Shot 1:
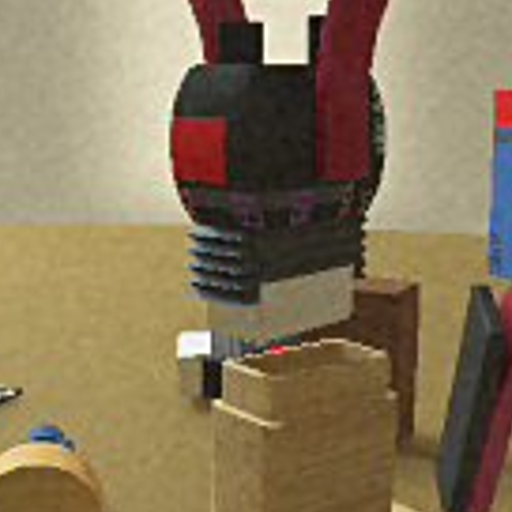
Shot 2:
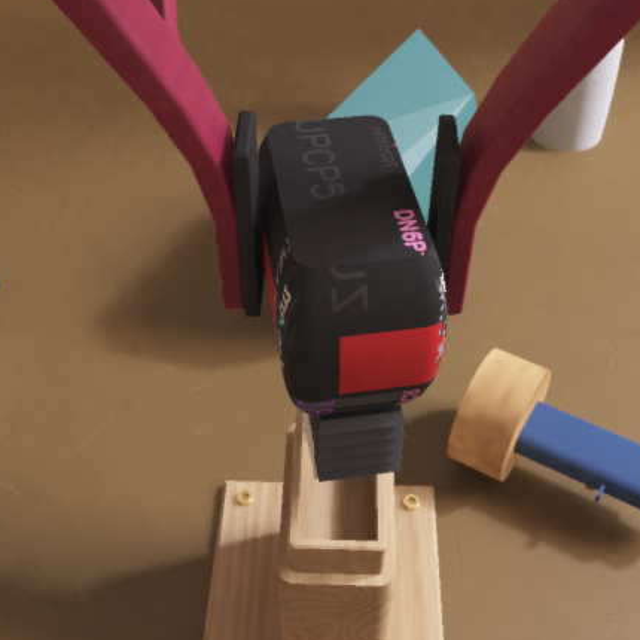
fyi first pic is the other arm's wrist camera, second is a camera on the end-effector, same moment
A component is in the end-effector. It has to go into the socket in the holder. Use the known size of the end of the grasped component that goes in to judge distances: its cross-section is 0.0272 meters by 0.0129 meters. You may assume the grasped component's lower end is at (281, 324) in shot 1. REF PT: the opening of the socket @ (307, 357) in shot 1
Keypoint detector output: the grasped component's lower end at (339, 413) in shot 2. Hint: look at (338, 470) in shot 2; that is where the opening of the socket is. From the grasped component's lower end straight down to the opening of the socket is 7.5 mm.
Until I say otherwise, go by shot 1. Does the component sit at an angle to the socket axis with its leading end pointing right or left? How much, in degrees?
0°
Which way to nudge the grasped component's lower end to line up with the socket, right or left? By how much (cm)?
right, 0.50 cm
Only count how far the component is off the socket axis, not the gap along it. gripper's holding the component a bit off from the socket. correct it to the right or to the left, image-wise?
to the right
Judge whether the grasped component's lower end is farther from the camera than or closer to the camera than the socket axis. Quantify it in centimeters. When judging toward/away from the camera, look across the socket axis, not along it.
closer, 0.44 cm
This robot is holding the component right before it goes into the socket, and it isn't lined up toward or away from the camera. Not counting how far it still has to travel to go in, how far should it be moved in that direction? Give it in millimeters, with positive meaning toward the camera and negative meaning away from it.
-4.4 mm
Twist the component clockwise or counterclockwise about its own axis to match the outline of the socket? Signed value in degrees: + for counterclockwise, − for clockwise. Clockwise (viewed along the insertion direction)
-11
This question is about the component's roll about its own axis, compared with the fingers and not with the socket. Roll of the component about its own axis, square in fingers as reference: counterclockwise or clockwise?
counterclockwise
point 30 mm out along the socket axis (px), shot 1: (308, 204)
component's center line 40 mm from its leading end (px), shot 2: (343, 235)
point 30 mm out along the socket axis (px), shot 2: (341, 353)
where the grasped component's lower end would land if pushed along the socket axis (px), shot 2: (338, 439)
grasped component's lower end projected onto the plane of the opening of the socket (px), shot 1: (281, 362)
